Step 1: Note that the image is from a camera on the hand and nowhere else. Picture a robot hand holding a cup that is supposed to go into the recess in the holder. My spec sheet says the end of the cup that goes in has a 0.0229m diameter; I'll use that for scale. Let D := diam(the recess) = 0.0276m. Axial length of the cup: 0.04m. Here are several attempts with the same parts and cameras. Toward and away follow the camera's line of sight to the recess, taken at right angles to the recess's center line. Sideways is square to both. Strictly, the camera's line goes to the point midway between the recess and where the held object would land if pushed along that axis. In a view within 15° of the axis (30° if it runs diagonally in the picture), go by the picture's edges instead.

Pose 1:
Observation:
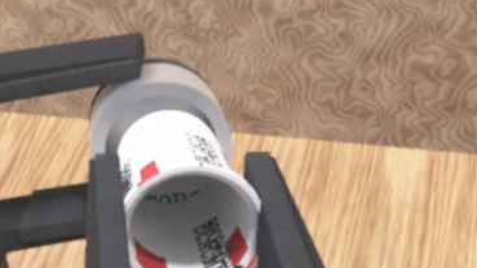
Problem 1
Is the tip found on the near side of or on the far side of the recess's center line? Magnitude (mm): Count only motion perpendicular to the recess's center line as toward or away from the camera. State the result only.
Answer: 4.6 mm to the near side
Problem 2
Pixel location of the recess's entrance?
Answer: (161, 149)
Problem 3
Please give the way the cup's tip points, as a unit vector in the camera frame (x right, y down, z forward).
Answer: [0.04, -0.34, 0.94]

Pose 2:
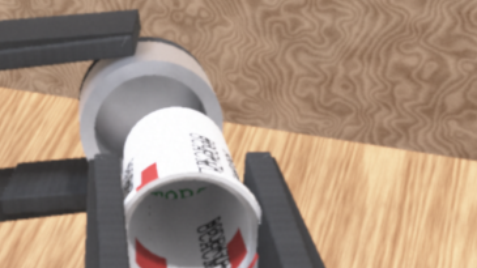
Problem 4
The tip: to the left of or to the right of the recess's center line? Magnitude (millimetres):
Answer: 3.8 mm right
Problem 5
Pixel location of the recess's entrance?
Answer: (151, 129)
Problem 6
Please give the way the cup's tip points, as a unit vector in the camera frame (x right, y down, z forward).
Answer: [0.08, -0.38, 0.92]

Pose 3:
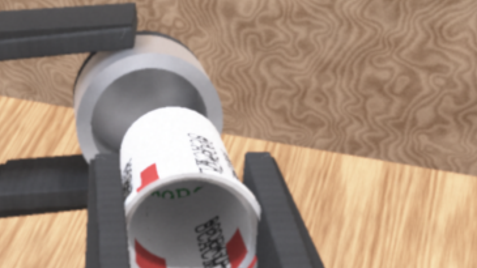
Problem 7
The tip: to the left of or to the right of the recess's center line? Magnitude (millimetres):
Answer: 2.4 mm right
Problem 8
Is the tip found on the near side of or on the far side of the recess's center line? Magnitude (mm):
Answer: 4.2 mm to the far side
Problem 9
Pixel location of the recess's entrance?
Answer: (149, 124)
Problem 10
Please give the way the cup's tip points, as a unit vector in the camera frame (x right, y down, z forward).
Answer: [0.06, -0.38, 0.92]

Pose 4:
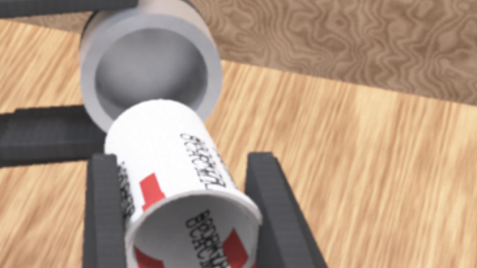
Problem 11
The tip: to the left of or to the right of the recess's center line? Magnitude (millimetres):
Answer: 1.9 mm left
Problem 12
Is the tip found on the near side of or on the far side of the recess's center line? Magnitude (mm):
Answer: 5.6 mm to the far side
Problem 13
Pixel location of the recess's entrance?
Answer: (151, 81)
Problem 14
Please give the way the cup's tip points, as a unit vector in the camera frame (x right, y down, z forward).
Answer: [-0.06, -0.49, 0.87]

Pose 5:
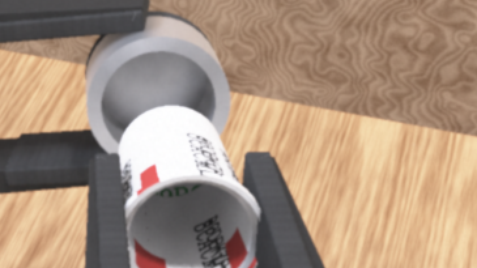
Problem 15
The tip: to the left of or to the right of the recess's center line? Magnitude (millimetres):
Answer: 0.0 mm
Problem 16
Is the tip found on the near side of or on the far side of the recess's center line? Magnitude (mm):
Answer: 4.2 mm to the far side
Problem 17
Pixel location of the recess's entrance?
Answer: (158, 105)
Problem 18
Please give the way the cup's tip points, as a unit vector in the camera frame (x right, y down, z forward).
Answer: [0.05, -0.40, 0.92]
